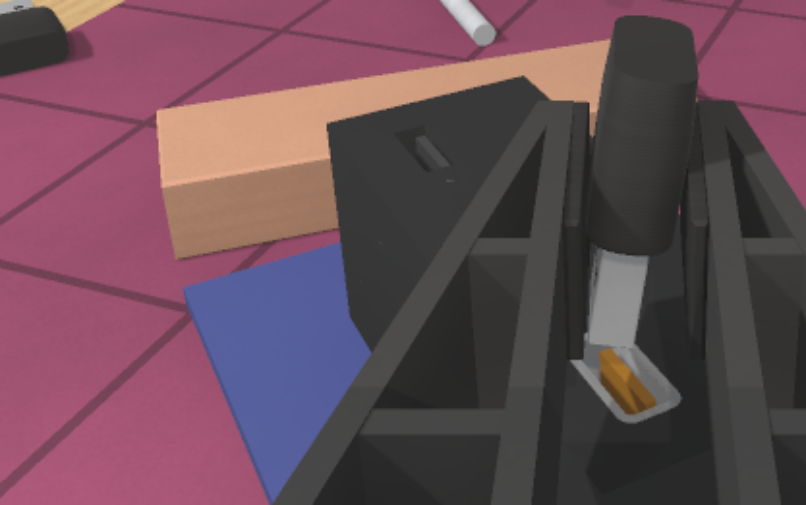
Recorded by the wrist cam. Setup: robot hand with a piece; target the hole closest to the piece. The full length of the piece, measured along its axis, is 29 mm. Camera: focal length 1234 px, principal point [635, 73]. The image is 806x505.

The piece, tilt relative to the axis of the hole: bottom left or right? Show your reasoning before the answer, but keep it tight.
Bottom at [611, 313]
20 mm back along its center line: [640, 136]
If it were straight, that would be at [609, 141]
The difference has a component of 30.8 px right
At about 10.54 px/mm, that's 30.8 / 10.54 = 2.9 mm
Its top leans asin(2.9 / 20) = 8° that way, so its bottom points left
=> Left
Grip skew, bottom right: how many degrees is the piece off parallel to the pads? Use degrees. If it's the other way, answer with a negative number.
-8
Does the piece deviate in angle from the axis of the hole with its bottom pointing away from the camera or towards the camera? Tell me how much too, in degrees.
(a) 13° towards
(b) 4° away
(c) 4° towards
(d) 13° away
c
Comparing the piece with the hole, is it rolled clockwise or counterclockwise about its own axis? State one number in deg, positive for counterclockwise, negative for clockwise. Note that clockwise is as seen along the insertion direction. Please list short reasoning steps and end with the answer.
Across its bottom, its midline runs from [589, 311] to [632, 316]
Matched to the hole, that would run from [591, 317] to [629, 310]
So it's rolled about 30° clockwise
=> -30
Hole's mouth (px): [619, 372]
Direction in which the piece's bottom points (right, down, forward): [-0.15, 0.92, 0.37]
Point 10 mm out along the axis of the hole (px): [619, 293]
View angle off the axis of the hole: 50°
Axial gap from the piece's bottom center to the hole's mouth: 7.1 mm
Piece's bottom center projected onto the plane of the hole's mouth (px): [611, 368]
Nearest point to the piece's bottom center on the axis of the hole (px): [619, 316]
